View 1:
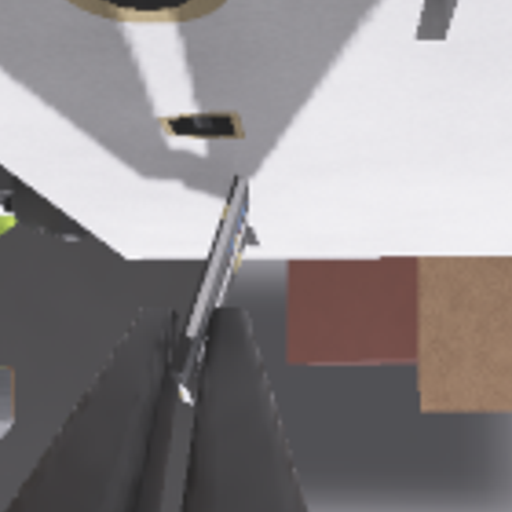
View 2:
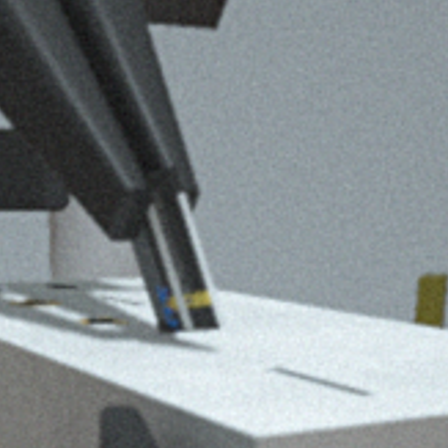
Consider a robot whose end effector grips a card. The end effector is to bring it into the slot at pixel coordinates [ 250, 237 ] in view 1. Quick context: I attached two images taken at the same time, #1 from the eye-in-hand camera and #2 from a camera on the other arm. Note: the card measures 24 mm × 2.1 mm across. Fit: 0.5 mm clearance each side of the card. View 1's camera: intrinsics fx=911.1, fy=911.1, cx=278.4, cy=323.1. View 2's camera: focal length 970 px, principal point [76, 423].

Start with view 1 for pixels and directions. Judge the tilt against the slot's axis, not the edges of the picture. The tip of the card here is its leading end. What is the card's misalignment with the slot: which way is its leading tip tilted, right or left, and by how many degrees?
Right, 17.1 degrees

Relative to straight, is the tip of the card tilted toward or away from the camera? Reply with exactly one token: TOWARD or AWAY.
AWAY

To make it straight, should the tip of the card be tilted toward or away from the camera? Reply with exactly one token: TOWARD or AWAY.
TOWARD

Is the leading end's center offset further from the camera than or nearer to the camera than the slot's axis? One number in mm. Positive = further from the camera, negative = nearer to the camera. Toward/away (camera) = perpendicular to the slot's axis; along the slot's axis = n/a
-42

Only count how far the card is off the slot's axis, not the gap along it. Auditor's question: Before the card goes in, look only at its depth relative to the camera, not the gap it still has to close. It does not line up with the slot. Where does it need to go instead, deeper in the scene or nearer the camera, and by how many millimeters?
Deeper in the scene, 42 mm
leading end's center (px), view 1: [243, 206]
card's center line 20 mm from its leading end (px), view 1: [205, 317]
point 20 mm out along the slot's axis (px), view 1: [249, 332]
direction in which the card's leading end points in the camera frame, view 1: [0.29, -0.92, 0.26]
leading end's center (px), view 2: [191, 330]
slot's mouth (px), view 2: [316, 380]
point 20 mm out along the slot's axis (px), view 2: [326, 258]
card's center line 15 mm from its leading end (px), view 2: [168, 260]
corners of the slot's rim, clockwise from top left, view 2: [263, 368], [277, 367], [377, 394], [362, 395]
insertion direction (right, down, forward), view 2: [-0.01, 0.97, 0.24]
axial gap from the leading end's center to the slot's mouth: 3 mm
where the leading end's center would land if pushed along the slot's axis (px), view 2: [190, 343]
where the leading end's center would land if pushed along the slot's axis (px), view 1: [243, 191]
